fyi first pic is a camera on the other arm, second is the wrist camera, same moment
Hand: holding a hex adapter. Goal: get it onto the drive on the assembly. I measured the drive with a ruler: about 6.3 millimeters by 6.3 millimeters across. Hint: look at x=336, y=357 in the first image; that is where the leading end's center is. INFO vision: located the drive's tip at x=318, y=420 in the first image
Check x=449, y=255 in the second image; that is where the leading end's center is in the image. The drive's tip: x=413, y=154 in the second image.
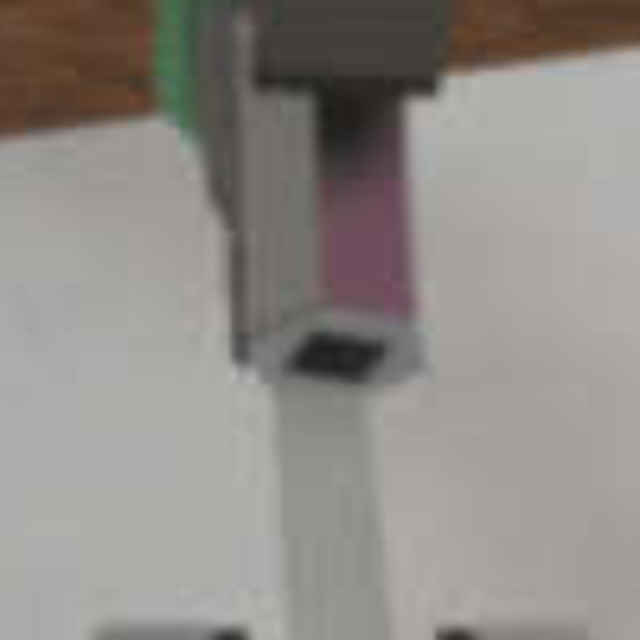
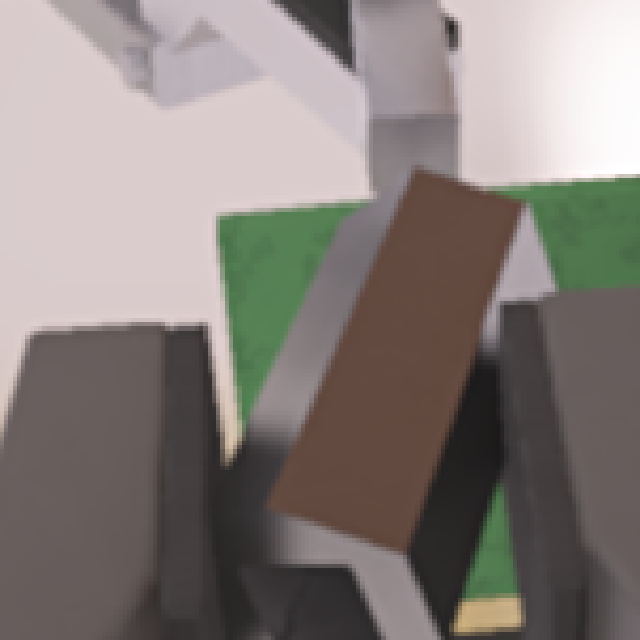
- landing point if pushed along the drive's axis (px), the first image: x=345, y=438

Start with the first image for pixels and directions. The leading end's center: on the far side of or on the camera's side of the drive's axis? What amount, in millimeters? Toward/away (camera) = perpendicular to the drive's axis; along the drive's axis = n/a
far side, 1.9 mm

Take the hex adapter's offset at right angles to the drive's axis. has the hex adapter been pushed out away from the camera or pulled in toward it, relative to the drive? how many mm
pushed out away from the camera, 1.9 mm
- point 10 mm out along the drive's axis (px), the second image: x=424, y=243

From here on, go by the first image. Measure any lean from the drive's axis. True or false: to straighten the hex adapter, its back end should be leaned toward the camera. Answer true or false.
false

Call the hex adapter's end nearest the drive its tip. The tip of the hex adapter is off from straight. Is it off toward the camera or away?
away
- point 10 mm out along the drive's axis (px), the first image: x=309, y=330
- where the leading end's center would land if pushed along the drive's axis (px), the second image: x=438, y=177
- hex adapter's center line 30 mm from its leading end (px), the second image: x=317, y=596
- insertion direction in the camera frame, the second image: [-0.05, -0.61, 0.79]
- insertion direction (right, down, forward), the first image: [0.00, 0.59, -0.81]
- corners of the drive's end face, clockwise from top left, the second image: x=366, y=117, x=460, y=113, x=459, y=189, x=368, y=194

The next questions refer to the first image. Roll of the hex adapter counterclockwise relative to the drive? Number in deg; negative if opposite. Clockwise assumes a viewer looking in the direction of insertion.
17
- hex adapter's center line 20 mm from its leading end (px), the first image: x=327, y=142

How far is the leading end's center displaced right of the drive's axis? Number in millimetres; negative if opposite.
1.8

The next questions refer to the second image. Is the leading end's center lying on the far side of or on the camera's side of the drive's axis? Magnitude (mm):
far side, 2.2 mm

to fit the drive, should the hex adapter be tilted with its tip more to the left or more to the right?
left
